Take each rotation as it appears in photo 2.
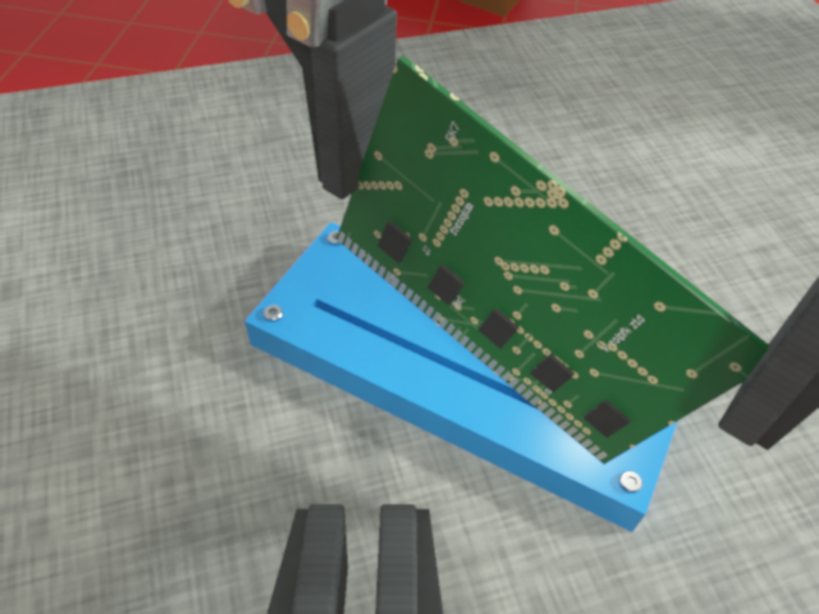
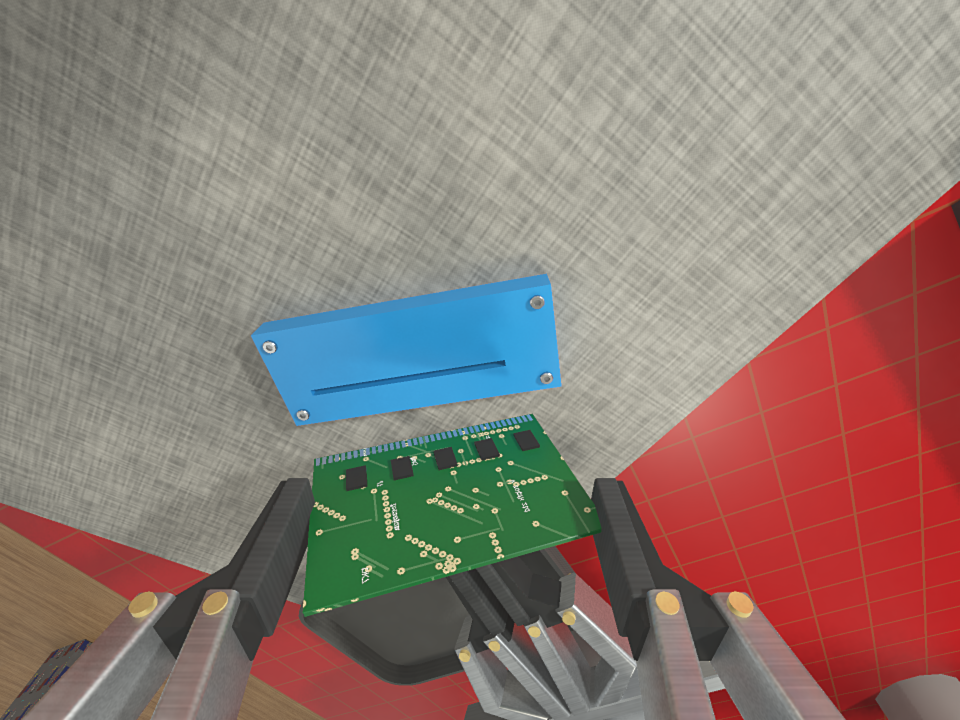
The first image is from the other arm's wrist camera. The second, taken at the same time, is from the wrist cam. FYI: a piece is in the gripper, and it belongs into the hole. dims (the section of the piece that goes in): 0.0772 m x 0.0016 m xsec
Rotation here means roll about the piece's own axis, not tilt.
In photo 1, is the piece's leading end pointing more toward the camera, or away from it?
Away
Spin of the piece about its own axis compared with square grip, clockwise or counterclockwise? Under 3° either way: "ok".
ok
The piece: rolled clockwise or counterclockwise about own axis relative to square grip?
Counterclockwise
